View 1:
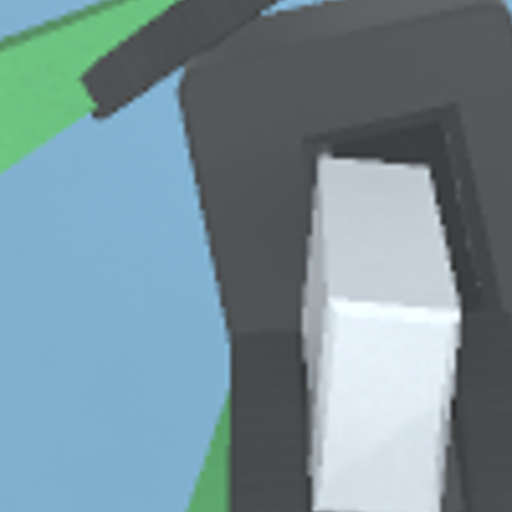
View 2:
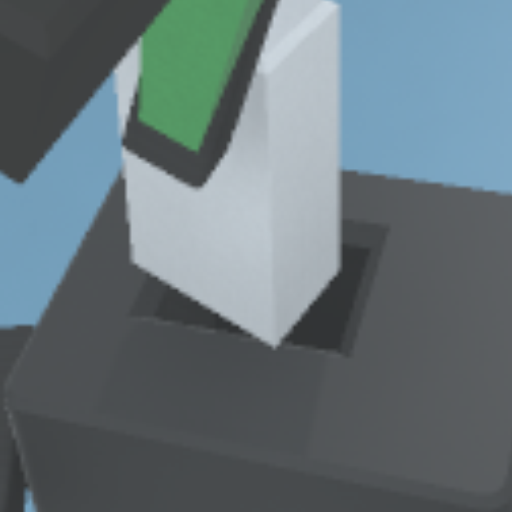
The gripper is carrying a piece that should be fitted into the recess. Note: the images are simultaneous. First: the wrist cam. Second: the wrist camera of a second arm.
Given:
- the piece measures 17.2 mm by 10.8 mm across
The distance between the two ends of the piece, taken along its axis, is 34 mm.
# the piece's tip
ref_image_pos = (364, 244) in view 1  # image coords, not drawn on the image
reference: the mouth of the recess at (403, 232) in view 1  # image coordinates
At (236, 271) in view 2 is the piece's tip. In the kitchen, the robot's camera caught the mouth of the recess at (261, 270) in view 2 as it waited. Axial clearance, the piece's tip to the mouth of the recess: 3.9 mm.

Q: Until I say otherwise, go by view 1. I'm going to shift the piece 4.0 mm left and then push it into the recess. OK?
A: Not yet. That move goes the wrong way. Swing the piece's rear end 5° closer to the camera, pivoting on its leading end. Roll it 18° counterclockwise, as seen from its rear end. Move the piece 4.0 mm right. Then push it straight in.
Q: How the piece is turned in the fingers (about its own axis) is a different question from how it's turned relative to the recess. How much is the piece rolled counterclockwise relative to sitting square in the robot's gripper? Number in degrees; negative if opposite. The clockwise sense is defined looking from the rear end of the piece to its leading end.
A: -10
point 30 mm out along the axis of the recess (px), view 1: (419, 343)
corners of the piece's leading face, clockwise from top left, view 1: (326, 162), (418, 171), (401, 326), (310, 318)
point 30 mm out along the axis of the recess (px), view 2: (225, 34)
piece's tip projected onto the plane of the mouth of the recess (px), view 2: (241, 300)
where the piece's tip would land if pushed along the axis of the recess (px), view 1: (363, 232)
